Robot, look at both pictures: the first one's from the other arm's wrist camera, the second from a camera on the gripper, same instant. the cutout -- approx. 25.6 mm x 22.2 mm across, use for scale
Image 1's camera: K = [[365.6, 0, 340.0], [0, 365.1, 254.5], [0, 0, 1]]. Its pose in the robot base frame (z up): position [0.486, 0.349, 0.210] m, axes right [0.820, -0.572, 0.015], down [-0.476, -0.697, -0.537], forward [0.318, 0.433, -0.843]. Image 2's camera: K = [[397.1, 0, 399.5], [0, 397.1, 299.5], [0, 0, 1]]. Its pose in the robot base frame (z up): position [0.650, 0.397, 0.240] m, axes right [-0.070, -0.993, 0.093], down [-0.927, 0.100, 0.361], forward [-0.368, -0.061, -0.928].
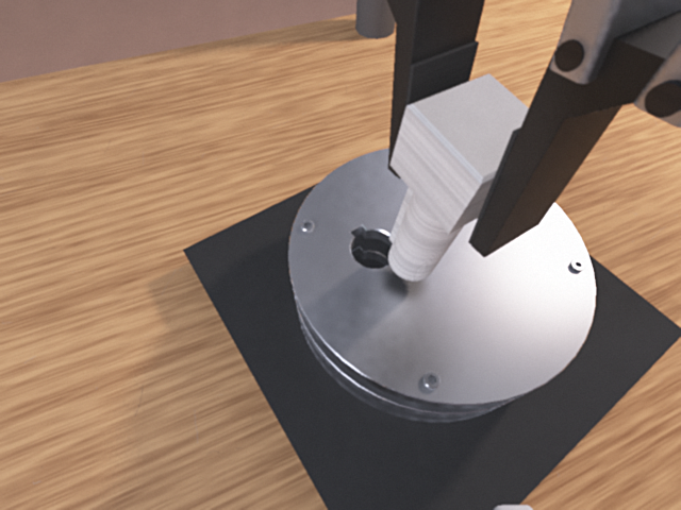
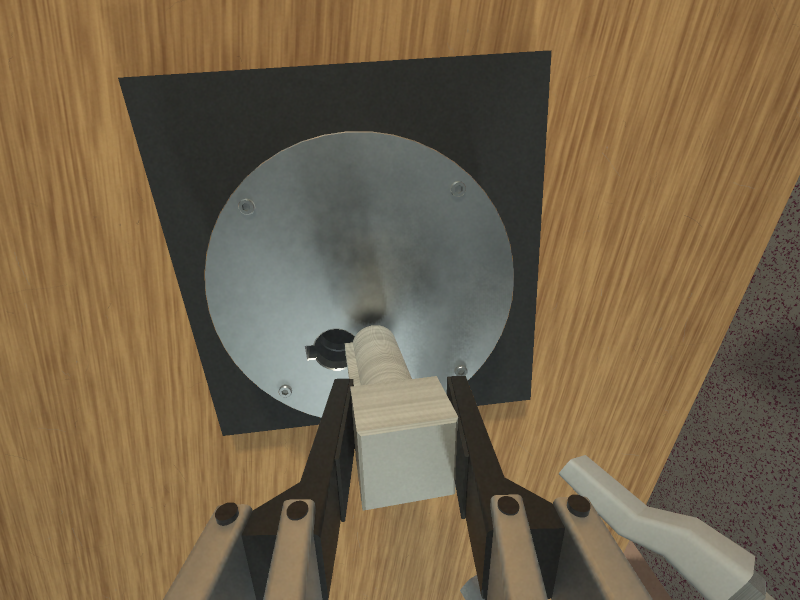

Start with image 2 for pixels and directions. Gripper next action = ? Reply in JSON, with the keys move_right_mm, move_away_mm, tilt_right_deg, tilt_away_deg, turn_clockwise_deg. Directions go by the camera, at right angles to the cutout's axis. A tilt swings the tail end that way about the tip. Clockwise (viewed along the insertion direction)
{"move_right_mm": -17.9, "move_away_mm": 7.8, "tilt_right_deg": -6, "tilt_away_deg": 1, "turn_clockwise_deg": -3}

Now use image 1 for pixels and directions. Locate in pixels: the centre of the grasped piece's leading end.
(411, 260)

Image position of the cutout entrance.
(373, 248)

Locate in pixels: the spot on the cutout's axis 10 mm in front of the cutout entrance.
(375, 235)

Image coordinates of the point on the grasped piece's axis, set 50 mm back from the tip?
(448, 190)

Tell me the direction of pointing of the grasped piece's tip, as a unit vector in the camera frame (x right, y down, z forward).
[-0.07, 0.46, 0.88]

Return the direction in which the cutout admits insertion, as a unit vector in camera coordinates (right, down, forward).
[-0.02, 0.54, 0.84]

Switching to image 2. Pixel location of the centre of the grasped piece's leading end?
(374, 344)

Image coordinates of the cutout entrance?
(336, 349)

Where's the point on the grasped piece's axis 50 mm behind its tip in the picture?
(392, 408)

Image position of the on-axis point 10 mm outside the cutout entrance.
(335, 360)

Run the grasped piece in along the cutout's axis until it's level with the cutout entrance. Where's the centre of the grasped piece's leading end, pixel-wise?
(373, 336)

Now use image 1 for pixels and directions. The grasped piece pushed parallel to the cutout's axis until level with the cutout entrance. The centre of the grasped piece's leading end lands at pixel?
(407, 270)

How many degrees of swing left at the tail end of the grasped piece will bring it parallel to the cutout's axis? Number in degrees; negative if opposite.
4

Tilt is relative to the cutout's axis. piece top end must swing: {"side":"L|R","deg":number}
{"side":"L","deg":4}
